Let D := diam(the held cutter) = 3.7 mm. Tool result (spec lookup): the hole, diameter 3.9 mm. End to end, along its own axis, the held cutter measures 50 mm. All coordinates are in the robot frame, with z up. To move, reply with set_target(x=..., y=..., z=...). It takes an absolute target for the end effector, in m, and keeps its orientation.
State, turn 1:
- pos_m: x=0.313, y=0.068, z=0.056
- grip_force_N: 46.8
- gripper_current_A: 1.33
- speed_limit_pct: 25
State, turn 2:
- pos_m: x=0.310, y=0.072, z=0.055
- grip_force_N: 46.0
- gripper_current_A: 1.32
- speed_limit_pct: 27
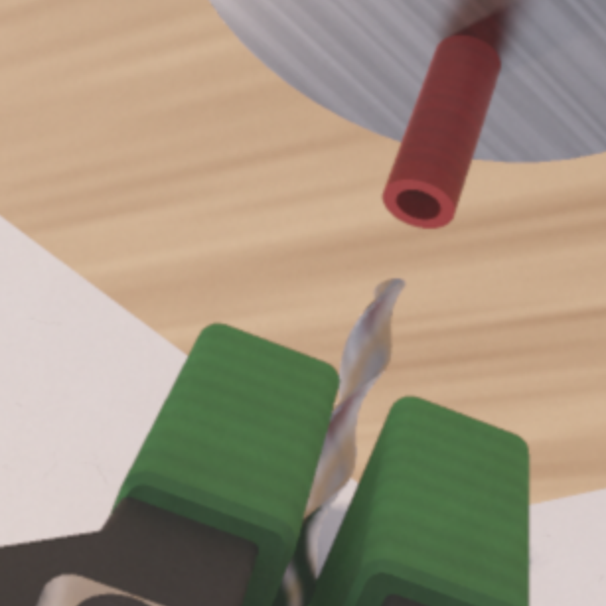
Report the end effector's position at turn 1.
x=0.313, y=0.068, z=0.056

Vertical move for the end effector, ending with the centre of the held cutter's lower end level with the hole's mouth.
set_target(x=0.310, y=0.072, z=0.047)
